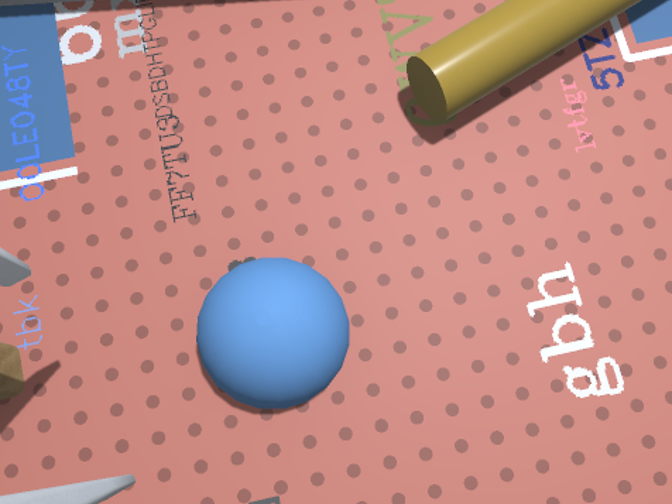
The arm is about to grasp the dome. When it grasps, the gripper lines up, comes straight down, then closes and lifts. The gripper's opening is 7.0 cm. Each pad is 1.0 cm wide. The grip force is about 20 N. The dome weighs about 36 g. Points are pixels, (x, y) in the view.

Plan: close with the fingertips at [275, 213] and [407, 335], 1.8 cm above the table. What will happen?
The fingers miss it, and close on air.
